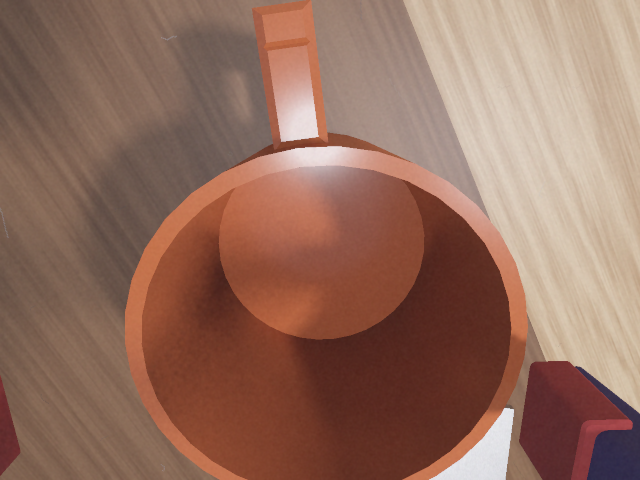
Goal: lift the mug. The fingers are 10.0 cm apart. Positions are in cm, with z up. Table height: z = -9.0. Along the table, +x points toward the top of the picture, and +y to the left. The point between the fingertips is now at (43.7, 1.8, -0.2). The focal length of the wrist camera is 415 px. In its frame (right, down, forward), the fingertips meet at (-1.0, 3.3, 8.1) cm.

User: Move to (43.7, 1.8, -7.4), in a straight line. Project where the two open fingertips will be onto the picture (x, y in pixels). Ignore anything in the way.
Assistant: (151, 277) and (427, 272)

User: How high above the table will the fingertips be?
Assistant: 1.6 cm

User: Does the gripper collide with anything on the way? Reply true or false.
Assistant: true

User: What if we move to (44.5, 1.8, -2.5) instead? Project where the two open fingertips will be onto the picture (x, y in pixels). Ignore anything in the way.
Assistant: (70, 321) and (481, 314)
